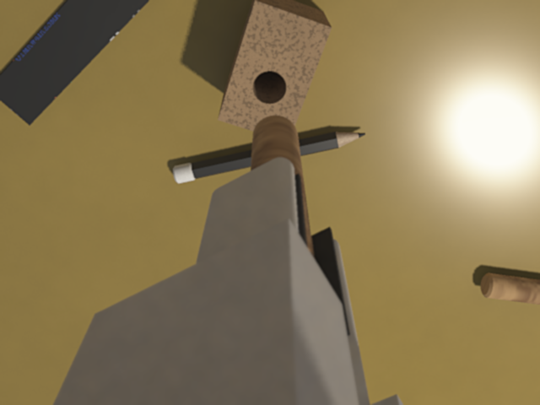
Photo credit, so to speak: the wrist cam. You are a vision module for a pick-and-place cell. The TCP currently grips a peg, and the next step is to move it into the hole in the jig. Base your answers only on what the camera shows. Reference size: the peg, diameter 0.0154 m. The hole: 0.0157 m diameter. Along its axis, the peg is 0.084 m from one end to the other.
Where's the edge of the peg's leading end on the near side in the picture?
(274, 118)
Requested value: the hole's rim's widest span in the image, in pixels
34
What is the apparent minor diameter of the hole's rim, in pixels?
33
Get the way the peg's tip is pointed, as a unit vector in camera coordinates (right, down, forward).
[-0.02, -0.45, 0.89]
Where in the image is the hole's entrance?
(269, 87)
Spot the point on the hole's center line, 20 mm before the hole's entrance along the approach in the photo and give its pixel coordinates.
(269, 100)
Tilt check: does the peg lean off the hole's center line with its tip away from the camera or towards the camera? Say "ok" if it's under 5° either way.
ok
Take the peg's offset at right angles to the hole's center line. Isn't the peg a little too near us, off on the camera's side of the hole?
Yes
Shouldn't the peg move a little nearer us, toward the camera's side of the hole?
No
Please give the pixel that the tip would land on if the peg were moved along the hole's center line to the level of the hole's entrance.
(272, 74)
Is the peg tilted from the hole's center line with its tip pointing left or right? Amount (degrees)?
0°
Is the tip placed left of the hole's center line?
no
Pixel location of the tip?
(275, 135)
